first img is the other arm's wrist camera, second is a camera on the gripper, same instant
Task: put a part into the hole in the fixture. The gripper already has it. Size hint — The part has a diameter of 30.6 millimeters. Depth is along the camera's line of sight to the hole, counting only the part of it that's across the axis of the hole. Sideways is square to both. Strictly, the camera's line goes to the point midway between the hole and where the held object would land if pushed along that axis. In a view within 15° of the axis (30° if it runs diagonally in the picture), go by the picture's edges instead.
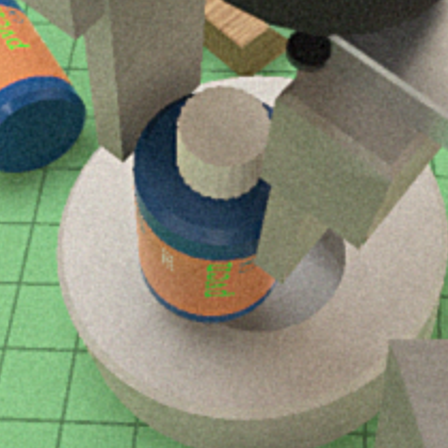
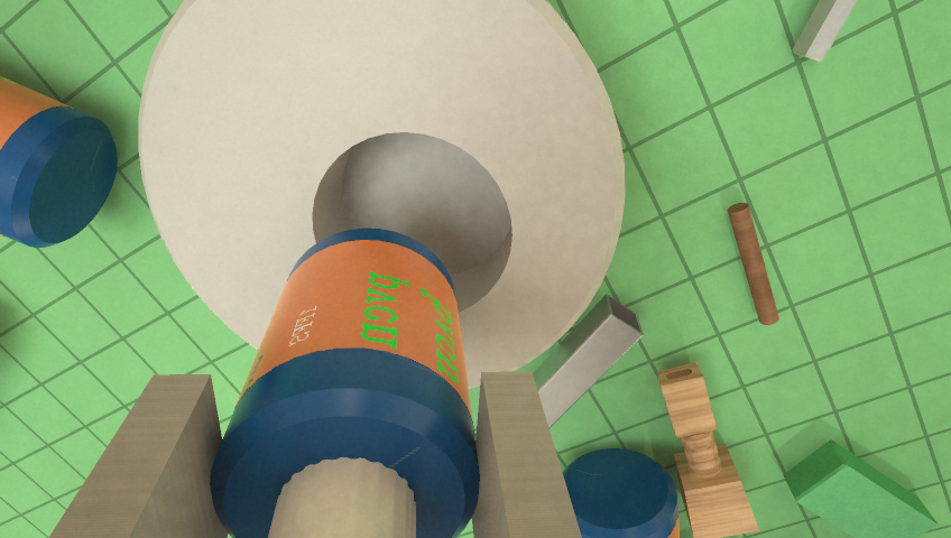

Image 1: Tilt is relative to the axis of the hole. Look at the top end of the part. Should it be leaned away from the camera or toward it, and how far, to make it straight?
Away from the camera, 8.0 degrees
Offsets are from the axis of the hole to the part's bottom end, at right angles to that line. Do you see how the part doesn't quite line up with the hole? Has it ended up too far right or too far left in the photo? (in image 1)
It's ended up too far left.
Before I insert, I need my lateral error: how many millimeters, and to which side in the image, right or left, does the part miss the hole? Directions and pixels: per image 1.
11.5 mm, left
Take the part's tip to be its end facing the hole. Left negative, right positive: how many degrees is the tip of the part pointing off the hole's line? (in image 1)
-7.4°
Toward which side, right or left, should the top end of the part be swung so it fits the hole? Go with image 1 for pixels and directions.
left
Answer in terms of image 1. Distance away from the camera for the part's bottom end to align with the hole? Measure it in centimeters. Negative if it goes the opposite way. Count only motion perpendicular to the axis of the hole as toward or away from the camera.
0.31
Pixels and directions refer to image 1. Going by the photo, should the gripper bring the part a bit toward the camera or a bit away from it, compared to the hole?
A bit away from the camera, 3.1 mm.
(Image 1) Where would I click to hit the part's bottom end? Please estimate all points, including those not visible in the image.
(210, 258)
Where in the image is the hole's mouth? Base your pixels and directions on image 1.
(262, 254)
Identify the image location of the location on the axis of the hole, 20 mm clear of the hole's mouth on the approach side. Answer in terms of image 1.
(256, 209)
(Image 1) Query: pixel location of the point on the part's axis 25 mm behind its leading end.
(215, 210)
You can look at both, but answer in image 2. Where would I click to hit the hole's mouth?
(411, 233)
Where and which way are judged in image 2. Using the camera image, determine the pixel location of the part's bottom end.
(372, 300)
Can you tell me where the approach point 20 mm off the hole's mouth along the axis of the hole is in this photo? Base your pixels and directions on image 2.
(387, 282)
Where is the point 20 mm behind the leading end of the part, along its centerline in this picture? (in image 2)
(364, 366)
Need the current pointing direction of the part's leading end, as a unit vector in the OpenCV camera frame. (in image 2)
[-0.10, -0.45, 0.89]
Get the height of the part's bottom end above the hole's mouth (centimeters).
0.83 cm
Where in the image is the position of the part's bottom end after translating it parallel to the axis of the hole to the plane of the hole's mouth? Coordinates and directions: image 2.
(383, 279)
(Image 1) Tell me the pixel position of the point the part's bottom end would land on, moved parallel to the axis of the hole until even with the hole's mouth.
(214, 275)
